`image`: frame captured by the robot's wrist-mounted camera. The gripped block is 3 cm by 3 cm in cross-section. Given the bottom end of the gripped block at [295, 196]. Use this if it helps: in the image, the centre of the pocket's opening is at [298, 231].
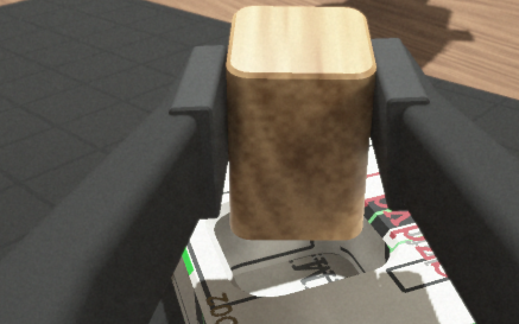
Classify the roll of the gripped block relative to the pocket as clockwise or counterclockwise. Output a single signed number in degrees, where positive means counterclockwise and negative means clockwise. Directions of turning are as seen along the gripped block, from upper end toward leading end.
-19
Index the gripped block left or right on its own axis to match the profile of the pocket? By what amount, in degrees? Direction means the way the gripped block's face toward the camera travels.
Right, 19°
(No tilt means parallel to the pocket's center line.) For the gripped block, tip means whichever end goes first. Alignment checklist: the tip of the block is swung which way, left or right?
left
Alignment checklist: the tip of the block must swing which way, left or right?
right
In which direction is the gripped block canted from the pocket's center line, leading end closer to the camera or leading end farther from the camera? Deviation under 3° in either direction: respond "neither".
Farther
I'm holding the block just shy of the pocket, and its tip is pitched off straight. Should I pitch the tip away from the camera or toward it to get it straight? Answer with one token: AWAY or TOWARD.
TOWARD
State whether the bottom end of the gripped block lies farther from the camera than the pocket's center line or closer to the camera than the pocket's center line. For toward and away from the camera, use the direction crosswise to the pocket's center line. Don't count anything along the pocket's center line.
Closer
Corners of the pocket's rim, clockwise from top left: [206, 210], [338, 179], [403, 255], [246, 298]
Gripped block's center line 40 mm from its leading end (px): [300, 51]
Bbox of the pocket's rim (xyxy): [206, 179, 403, 298]
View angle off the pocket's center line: 57°
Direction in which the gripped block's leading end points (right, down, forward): [-0.03, 0.89, 0.45]
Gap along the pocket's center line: 10 mm
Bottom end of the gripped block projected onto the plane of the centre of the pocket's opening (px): [297, 234]
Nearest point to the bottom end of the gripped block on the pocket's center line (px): [297, 193]
